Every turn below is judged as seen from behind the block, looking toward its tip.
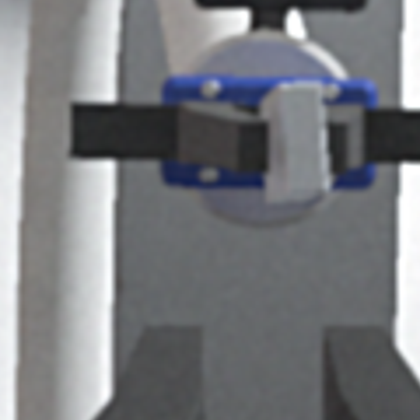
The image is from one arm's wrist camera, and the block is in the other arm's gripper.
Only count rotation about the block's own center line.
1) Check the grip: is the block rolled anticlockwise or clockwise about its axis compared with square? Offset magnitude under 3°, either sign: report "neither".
clockwise
